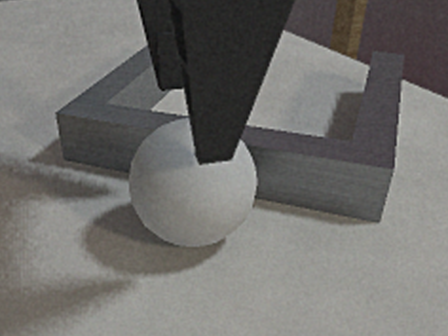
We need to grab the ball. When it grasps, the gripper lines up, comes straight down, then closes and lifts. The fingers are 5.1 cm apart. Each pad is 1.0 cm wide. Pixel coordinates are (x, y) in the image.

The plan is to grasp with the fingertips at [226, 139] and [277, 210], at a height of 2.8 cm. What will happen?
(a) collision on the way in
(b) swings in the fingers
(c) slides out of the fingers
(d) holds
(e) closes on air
c
